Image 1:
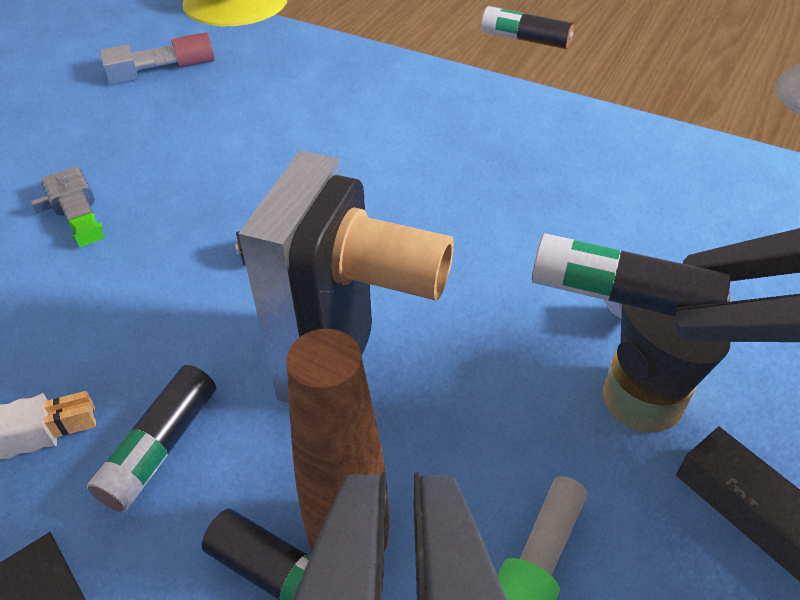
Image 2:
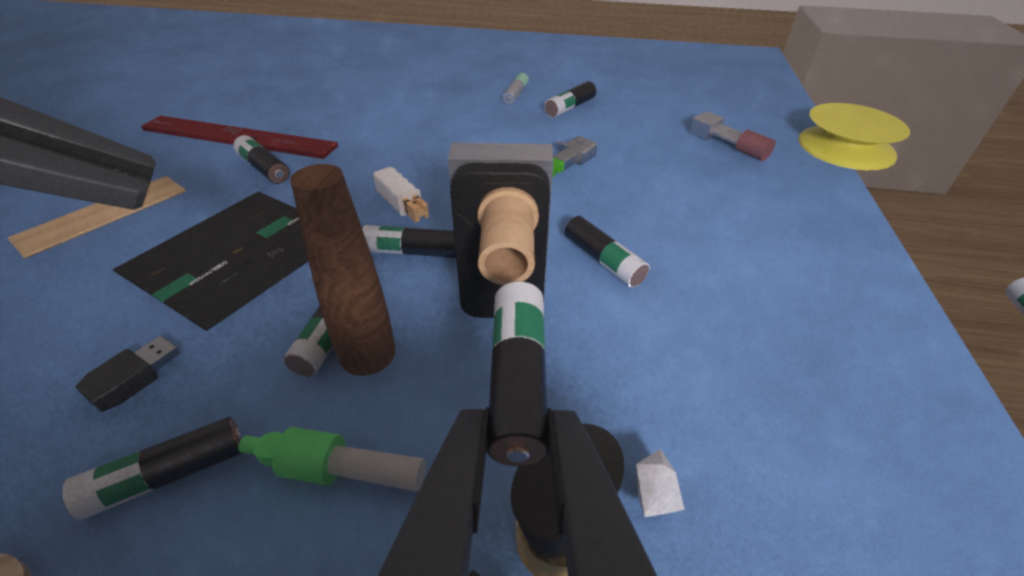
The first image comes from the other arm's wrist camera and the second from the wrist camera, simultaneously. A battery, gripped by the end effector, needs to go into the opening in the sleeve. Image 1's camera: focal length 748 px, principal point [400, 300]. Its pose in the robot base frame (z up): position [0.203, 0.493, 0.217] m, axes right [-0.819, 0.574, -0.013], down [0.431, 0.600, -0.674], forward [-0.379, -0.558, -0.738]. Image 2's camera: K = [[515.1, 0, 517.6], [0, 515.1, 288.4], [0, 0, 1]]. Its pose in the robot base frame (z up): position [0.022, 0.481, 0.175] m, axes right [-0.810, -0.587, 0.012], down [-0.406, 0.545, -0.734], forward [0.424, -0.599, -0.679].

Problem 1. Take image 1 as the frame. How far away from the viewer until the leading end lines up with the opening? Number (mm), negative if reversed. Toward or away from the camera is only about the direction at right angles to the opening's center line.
2.8
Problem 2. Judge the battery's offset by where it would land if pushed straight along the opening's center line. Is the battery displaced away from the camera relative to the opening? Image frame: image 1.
No
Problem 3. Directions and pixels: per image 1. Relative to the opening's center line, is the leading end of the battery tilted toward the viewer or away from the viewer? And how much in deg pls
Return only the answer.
0°
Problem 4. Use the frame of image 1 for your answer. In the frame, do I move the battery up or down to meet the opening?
down
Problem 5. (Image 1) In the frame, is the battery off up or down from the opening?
up
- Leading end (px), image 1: [537, 257]
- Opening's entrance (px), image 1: [444, 268]
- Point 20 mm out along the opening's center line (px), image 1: [510, 284]
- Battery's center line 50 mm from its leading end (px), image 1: [722, 300]
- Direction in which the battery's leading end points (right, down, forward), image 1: [-0.94, -0.24, 0.23]
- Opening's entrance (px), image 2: [506, 264]
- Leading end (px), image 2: [519, 298]
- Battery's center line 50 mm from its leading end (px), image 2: [517, 451]
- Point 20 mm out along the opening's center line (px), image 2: [504, 305]
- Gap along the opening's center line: 25.8 mm
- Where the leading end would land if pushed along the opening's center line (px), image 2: [519, 245]
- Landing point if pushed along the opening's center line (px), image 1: [449, 237]
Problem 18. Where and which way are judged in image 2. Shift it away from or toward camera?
Away
